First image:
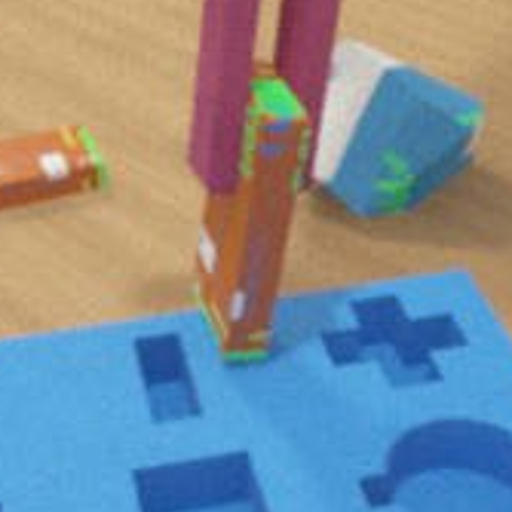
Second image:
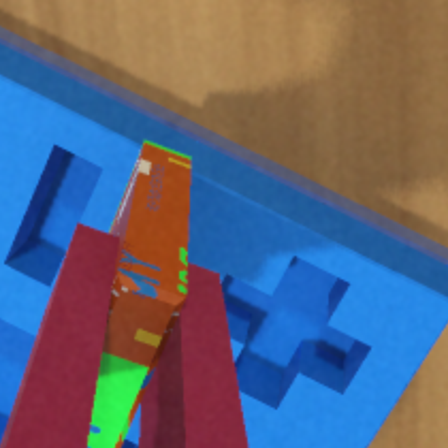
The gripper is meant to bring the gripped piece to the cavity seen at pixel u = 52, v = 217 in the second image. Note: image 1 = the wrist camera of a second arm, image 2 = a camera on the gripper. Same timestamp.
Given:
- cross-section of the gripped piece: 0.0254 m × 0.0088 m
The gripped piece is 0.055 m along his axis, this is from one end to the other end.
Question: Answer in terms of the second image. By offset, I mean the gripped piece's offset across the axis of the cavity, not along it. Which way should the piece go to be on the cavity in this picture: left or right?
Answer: left

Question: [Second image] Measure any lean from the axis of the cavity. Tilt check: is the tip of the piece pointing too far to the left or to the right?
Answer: left

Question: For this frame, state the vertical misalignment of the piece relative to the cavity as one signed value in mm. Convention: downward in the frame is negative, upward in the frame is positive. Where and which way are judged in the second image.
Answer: +4 mm

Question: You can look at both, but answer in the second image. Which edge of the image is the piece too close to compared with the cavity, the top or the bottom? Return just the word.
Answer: top

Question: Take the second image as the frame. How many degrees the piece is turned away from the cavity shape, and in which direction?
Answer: 3° counterclockwise

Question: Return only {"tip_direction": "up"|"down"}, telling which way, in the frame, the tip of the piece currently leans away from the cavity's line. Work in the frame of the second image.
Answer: {"tip_direction": "up"}

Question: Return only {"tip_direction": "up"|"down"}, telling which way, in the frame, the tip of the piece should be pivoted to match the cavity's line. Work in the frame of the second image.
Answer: {"tip_direction": "down"}

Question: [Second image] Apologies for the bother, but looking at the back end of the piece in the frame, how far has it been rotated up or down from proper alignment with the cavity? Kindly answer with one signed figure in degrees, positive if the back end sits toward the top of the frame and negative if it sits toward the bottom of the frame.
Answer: -4°
